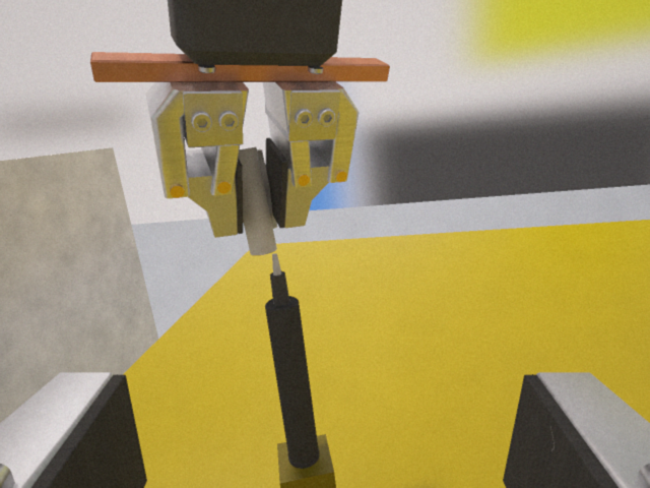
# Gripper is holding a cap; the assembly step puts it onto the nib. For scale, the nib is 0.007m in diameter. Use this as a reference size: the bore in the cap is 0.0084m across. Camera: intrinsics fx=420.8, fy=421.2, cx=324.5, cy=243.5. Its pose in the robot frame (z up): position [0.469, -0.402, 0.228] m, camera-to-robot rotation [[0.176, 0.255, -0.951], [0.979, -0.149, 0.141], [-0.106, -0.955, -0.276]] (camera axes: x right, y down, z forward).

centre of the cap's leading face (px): [263, 251]
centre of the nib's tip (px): [274, 254]
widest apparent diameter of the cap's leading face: 27 px
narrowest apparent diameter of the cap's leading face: 6 px
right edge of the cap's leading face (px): [277, 249]
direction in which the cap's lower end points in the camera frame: [0.17, 0.96, 0.24]
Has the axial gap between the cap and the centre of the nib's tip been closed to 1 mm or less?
yes
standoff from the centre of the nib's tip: 1 mm
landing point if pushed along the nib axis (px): [264, 253]
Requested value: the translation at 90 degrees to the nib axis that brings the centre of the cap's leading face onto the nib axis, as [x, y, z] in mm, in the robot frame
[3.9, 4.1, 0.0]
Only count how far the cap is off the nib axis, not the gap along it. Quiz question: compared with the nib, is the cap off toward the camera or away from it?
Away from it
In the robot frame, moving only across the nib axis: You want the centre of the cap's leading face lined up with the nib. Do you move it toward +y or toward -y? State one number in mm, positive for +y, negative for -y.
+4
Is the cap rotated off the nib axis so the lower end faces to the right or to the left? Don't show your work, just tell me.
right
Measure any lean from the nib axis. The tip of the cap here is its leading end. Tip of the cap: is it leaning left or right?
Right.
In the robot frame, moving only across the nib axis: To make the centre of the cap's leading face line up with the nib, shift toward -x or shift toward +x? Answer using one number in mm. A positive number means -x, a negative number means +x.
-4
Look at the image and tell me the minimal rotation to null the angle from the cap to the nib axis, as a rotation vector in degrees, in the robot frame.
[-3, 3, 0]
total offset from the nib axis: 6 mm
